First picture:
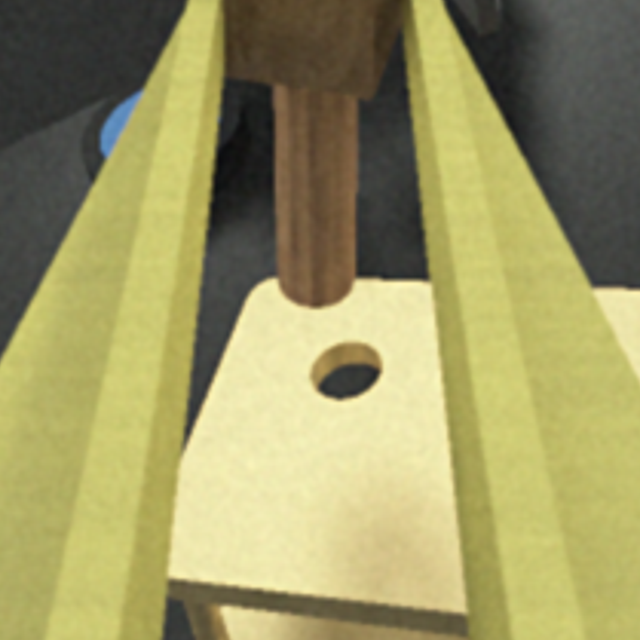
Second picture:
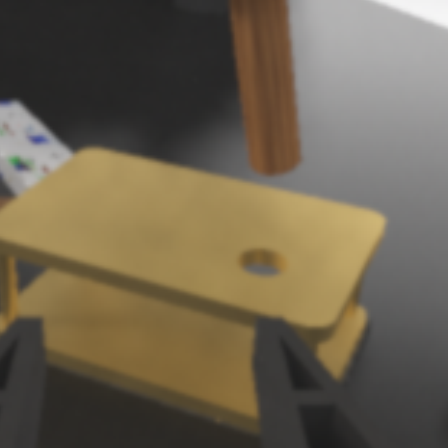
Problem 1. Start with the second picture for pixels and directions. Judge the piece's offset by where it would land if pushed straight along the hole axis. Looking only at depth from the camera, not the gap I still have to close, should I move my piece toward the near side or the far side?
Toward the near side.
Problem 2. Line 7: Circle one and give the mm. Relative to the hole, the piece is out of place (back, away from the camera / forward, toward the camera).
Back, away from the camera, 5.6 mm
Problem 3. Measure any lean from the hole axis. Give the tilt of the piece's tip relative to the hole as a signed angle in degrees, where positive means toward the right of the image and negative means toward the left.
+11.4°
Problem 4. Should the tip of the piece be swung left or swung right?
It should be swung left.
